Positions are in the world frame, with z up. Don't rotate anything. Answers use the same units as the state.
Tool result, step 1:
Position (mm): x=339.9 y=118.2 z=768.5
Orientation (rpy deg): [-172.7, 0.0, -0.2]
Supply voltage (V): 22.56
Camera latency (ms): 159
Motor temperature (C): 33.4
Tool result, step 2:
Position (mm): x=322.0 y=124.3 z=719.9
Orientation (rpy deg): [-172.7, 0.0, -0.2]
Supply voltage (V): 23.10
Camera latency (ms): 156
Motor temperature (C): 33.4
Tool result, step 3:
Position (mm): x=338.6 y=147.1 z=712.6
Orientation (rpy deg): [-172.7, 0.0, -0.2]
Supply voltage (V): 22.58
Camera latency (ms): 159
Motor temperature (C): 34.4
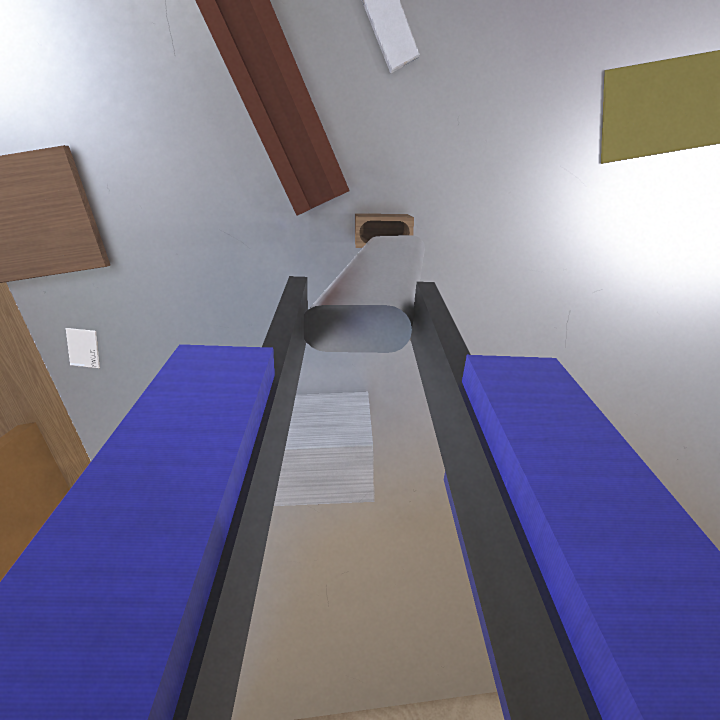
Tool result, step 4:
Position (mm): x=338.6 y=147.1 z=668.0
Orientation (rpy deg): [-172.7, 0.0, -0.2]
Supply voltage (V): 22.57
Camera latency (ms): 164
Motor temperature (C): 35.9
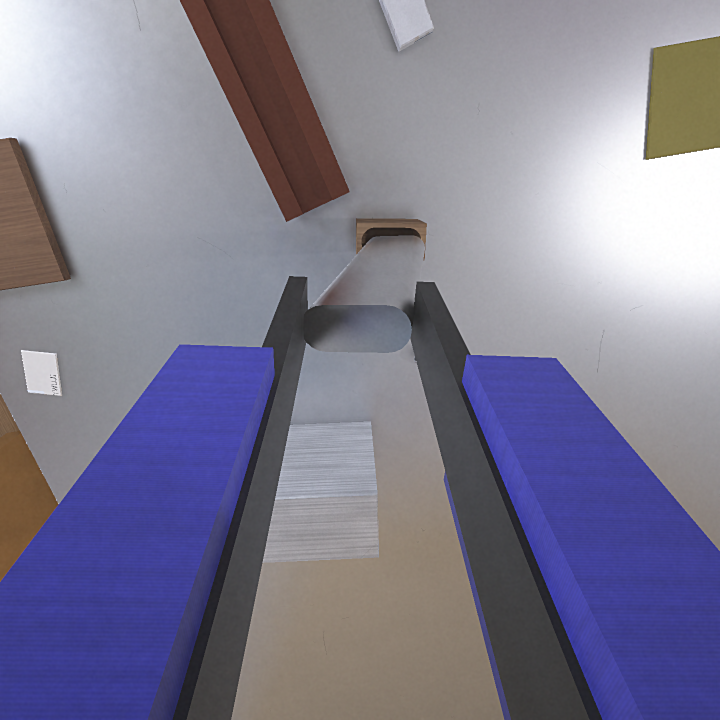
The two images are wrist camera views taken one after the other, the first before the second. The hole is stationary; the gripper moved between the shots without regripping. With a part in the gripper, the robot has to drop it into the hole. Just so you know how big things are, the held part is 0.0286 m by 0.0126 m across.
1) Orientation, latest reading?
[-172.7, 0.0, -0.2]
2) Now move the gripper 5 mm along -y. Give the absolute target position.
x=338.6 y=142.1 z=668.0
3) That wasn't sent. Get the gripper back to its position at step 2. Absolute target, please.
x=322.0 y=124.3 z=719.9
